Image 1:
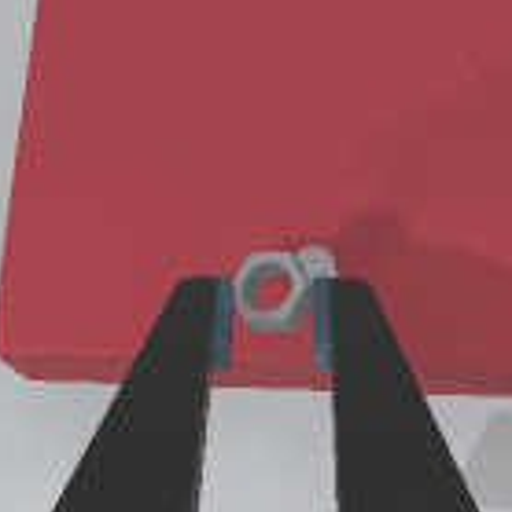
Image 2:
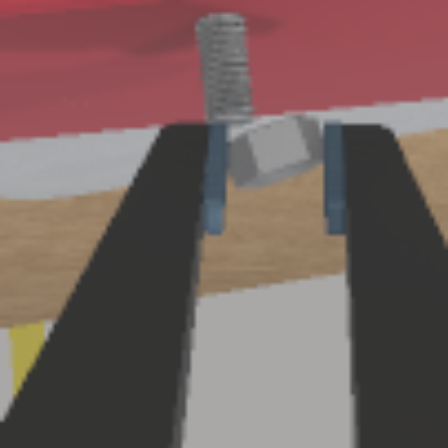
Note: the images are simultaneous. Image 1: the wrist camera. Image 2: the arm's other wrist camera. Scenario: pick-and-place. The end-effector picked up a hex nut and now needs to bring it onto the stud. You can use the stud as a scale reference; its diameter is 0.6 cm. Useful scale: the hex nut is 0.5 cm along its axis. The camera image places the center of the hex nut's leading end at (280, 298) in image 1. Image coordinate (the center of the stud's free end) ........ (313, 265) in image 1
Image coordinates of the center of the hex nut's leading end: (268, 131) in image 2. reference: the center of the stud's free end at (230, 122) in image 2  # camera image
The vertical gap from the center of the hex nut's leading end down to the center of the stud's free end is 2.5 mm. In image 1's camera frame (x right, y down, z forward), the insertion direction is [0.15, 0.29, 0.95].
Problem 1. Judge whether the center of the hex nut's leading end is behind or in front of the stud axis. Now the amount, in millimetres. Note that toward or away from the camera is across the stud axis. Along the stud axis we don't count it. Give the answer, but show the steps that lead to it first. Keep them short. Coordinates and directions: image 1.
Image 1: leading end at (280, 298), stud at (313, 265)
Image 2: leading end at (268, 131), stud at (230, 122)
Let g be the gap along the axis, d the offset away from image 1's camera, and s the offset to the right in image 1
s ≈ -5.8 mm
In image 1 it looks -3.1 mm out along the axis: 0.34 g + 0.94 d + 0.05 s = -3.1
In image 2 it looks 1.4 mm out along the axis: 0.98 g + 0.19 d + 0.07 s = 1.4
Solving: g = 2.6 mm, d = -3.9 mm
=> In front, 3.9 mm
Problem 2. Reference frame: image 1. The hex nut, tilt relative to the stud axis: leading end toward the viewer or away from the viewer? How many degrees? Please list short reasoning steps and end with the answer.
Leading end at (280, 298)
10 mm back along its center line: (254, 274)
If it were straight, that would be at (270, 274)
The difference has a component of 5.7 px away from the viewer
At about 7.31 px/mm, that's 5.7 / 7.31 = 0.8 mm
Its rear end leans asin(0.8 / 10) = 5° that way, so its leading end points toward the viewer
=> Toward, 5°
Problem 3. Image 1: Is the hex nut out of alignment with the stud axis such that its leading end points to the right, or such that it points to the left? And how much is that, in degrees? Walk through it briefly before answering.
Leading end at (280, 298)
10 mm back along its center line: (254, 274)
If it were straight, that would be at (270, 274)
The difference has a component of 15.6 px to the left
At about 7.85 px/mm, that's 15.6 / 7.85 = 2.0 mm
Its rear end leans asin(2.0 / 10) = 12° that way, so its leading end points to the right
=> Right, 12°
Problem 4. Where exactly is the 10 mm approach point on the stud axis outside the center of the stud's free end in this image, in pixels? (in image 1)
(305, 239)
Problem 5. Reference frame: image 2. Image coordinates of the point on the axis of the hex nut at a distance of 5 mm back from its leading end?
(283, 173)
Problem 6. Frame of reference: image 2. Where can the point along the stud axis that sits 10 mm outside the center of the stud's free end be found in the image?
(239, 207)
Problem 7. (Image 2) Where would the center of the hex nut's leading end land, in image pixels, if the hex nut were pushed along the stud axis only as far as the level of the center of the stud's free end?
(266, 108)
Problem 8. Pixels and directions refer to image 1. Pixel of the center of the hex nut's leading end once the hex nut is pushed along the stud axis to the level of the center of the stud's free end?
(282, 304)
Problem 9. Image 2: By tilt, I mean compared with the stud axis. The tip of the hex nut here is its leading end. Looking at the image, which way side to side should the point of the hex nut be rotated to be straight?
Right
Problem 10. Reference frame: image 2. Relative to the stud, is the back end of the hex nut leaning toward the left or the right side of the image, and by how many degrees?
Toward the right side, 12 degrees
